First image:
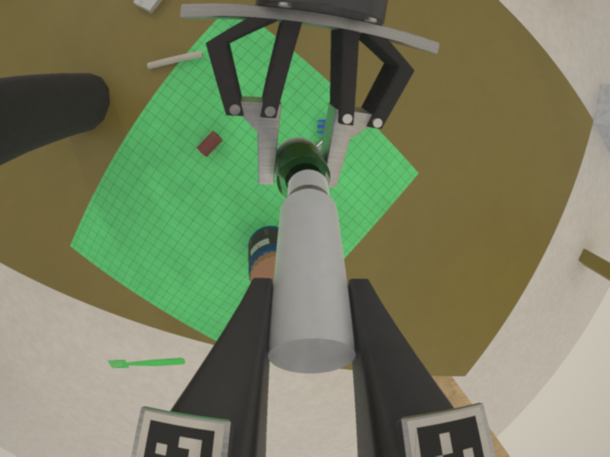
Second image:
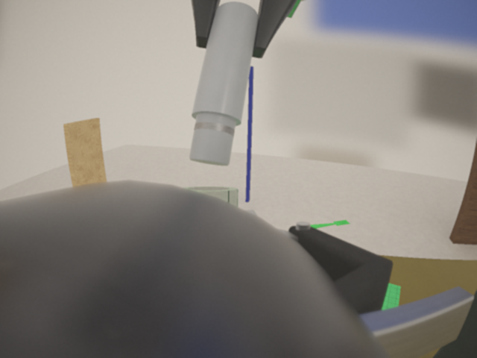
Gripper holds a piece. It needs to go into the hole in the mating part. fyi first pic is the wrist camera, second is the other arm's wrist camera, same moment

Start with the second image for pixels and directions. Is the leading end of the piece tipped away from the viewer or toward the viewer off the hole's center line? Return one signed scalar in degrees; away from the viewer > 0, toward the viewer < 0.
-4
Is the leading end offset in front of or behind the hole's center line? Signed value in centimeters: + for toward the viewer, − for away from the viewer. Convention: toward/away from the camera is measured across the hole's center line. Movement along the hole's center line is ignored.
+0.28
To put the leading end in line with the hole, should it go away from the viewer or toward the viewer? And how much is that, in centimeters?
0.28 cm away
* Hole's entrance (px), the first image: (304, 180)
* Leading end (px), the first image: (308, 186)
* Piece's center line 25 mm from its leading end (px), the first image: (309, 225)
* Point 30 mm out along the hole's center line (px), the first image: (316, 218)
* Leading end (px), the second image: (208, 162)
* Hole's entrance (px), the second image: (208, 188)
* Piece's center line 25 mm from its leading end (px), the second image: (219, 104)
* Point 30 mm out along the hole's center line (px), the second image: (209, 116)
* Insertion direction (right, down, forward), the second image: [-0.01, 1.00, 0.05]
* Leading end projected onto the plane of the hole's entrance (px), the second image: (208, 189)
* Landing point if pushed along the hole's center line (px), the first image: (304, 174)
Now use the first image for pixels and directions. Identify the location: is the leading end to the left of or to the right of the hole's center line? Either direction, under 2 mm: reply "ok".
ok
